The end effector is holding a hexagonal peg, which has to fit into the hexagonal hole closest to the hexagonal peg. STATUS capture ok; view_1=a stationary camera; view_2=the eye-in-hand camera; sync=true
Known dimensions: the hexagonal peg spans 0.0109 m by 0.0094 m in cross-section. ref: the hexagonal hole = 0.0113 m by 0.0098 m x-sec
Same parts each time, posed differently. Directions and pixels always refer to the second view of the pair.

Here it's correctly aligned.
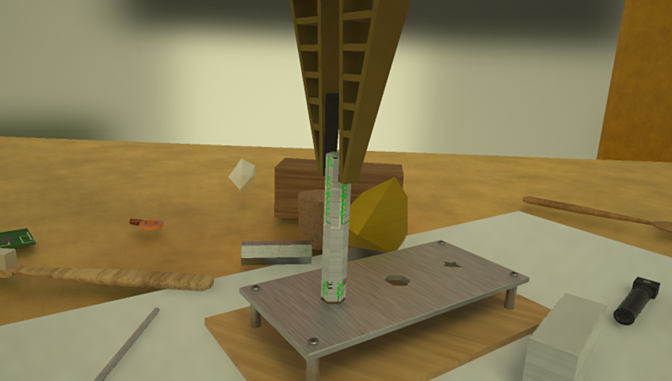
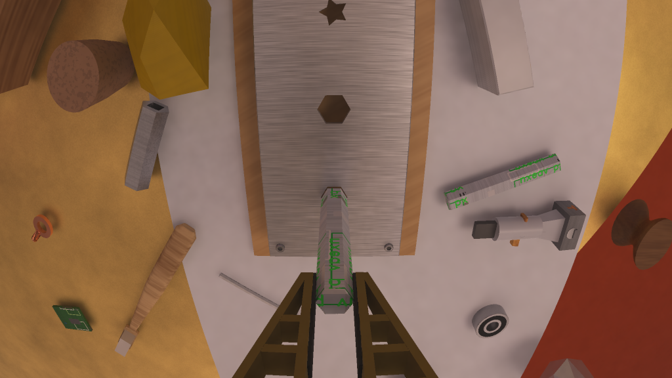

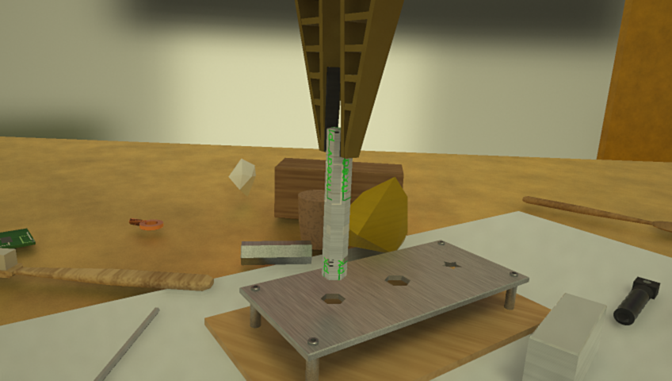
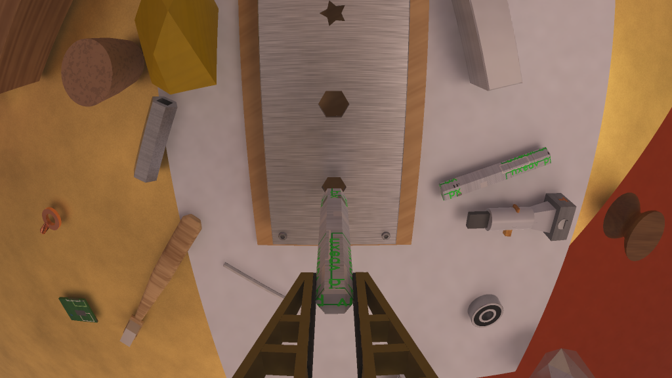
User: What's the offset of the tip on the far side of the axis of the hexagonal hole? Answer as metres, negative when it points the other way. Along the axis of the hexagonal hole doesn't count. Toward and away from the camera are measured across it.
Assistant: 0.0000

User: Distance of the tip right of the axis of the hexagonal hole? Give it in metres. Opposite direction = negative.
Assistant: +0.0001

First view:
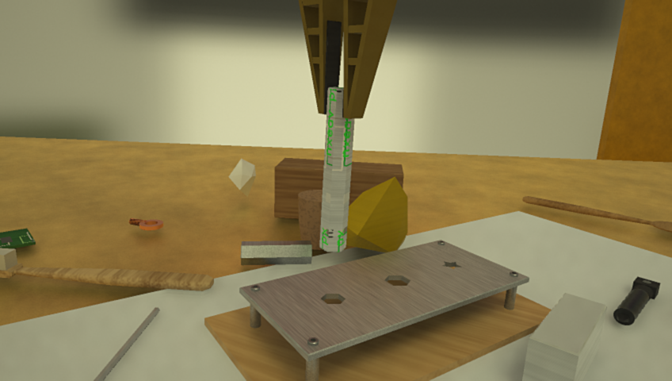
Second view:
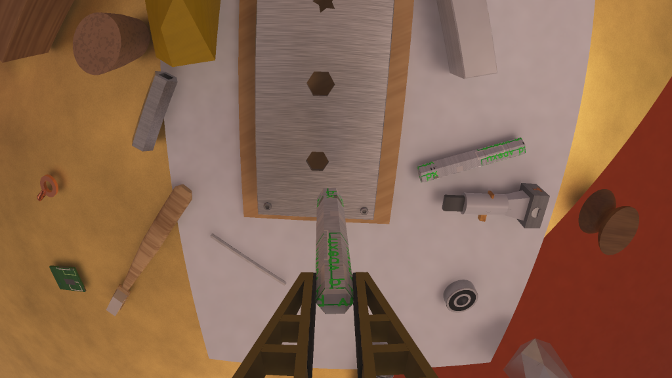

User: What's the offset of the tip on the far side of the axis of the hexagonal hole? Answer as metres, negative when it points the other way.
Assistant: +0.0058

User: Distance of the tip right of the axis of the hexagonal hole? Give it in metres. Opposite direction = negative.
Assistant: +0.0067
